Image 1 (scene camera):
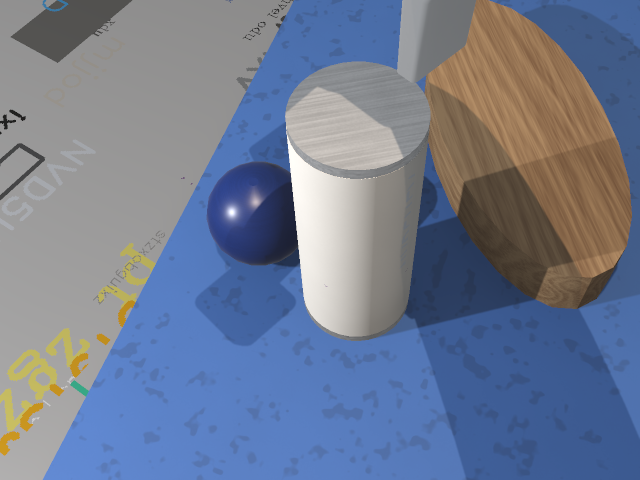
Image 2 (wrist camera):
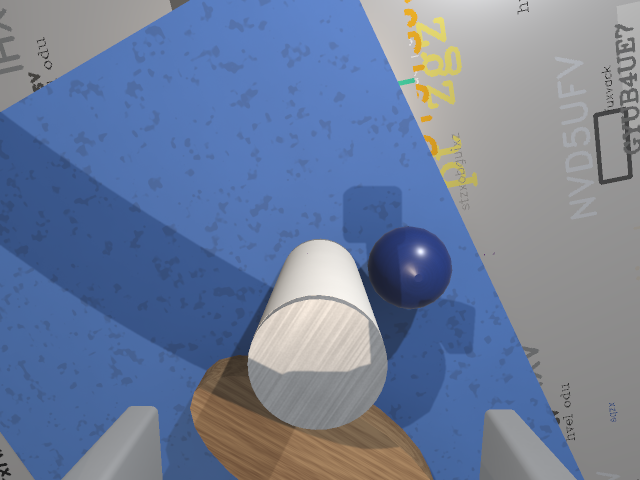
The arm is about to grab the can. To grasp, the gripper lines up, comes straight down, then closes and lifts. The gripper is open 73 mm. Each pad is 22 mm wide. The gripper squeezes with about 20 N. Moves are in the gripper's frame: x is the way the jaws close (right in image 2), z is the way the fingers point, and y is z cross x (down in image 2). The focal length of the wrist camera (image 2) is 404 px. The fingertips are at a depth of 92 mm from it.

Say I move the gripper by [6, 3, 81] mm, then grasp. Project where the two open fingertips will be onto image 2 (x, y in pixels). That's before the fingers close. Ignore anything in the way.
[249, 327] and [421, 329]

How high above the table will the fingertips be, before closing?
113 mm

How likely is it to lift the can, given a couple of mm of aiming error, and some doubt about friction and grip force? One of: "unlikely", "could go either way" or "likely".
likely

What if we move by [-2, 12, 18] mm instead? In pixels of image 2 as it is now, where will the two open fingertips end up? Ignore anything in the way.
[181, 444] and [444, 447]

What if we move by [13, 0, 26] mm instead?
[241, 390] and [492, 392]

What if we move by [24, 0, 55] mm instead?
[287, 347] and [489, 349]
